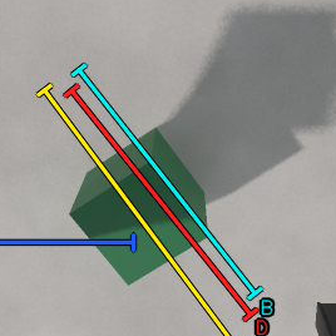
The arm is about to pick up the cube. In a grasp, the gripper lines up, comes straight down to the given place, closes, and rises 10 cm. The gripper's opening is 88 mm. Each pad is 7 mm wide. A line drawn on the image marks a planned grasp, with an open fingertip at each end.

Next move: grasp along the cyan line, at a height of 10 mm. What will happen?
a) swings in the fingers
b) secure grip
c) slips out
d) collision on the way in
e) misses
b
